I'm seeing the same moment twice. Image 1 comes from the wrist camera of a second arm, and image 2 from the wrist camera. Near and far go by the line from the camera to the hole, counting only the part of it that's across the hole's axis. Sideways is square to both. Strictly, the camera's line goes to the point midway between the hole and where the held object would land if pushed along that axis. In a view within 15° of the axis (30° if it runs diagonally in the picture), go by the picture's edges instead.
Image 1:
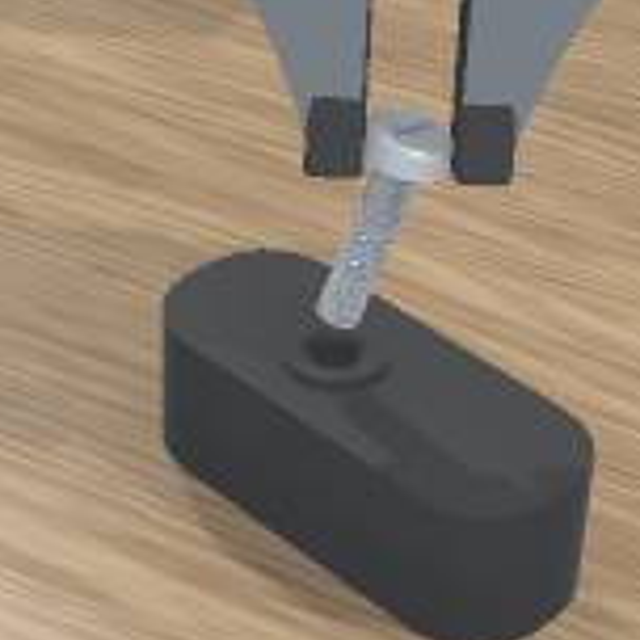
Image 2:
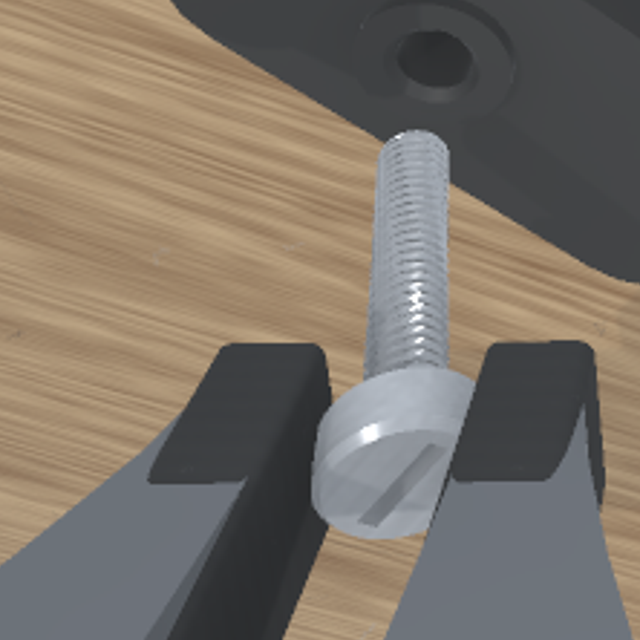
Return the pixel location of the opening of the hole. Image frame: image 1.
(334, 348)

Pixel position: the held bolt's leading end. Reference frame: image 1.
(337, 314)

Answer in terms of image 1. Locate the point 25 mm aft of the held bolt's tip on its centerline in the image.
(401, 159)

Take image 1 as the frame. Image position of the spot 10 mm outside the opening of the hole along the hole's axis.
(337, 287)

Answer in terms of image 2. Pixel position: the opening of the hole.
(431, 66)

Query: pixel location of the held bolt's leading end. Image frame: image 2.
(413, 155)

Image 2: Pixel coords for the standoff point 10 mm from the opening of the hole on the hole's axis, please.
(397, 152)

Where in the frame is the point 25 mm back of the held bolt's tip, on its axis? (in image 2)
(404, 422)

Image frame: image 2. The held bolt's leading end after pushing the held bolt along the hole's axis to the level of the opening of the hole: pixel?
(438, 89)

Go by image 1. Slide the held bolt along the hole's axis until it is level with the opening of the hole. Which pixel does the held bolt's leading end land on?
(335, 361)

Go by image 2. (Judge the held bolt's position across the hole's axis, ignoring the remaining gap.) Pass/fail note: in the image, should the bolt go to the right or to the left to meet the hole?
To the left

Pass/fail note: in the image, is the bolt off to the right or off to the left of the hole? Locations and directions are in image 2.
Off to the right

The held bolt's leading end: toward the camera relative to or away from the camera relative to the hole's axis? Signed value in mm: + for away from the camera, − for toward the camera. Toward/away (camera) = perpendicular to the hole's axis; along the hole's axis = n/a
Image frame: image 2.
2.6

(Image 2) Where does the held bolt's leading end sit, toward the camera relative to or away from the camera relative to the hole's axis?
away

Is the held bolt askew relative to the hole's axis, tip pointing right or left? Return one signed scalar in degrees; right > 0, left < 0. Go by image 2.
-14

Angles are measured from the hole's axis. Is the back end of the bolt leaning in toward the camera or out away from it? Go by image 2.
toward

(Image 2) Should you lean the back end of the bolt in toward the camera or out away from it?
away
